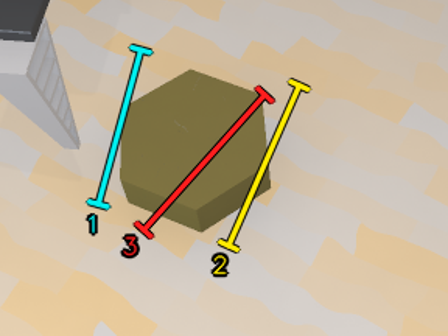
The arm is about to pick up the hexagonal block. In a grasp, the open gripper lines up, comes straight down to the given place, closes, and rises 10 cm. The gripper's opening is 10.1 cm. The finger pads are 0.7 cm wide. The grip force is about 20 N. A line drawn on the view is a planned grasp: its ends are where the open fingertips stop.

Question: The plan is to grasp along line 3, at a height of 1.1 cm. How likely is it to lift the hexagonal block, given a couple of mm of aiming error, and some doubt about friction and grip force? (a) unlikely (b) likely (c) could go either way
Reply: b
